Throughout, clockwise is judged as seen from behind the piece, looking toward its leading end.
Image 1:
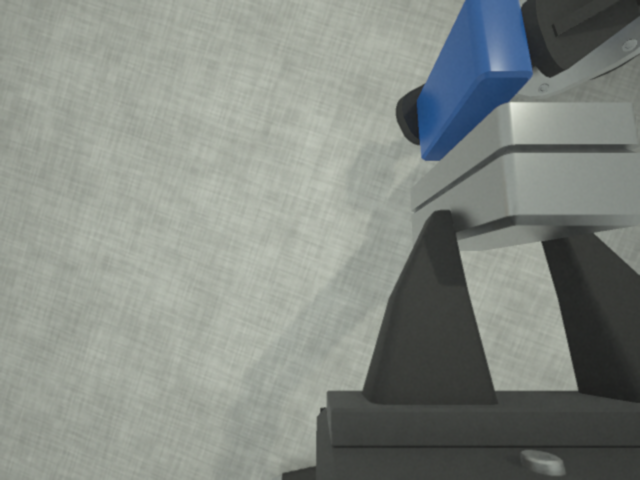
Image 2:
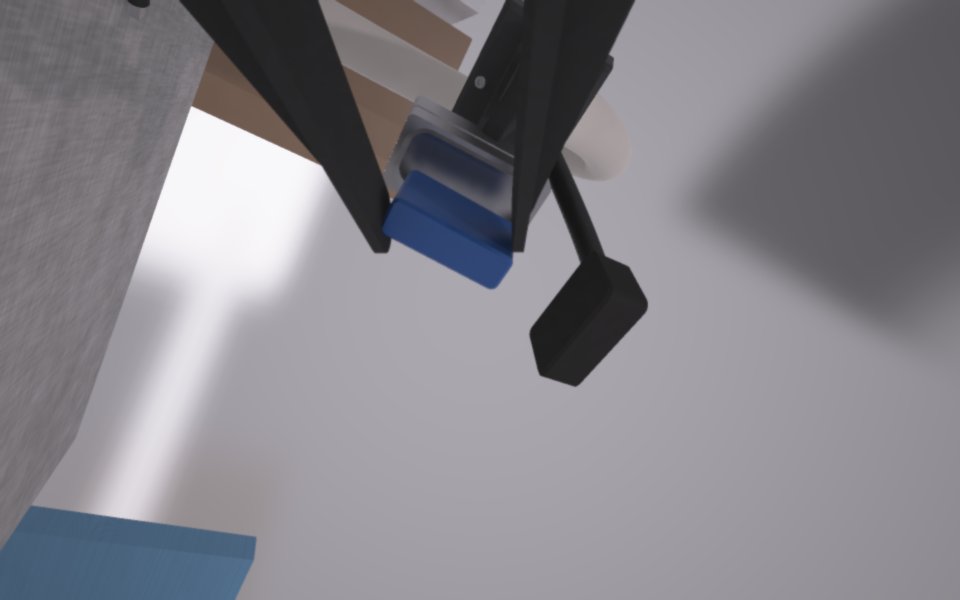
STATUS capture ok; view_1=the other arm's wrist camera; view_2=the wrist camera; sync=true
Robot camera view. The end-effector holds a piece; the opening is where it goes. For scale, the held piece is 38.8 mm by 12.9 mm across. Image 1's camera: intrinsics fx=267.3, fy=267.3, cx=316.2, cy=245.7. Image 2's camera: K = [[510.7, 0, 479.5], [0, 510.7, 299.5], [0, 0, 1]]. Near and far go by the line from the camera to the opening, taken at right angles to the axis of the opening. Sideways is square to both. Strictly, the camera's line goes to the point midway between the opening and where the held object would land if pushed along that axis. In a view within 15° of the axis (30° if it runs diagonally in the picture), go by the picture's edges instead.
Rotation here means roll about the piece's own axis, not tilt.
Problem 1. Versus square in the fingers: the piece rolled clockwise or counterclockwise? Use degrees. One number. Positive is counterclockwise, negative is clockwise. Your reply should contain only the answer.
-30
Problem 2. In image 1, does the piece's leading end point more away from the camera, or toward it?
Toward
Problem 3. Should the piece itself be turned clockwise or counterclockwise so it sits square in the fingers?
Counterclockwise
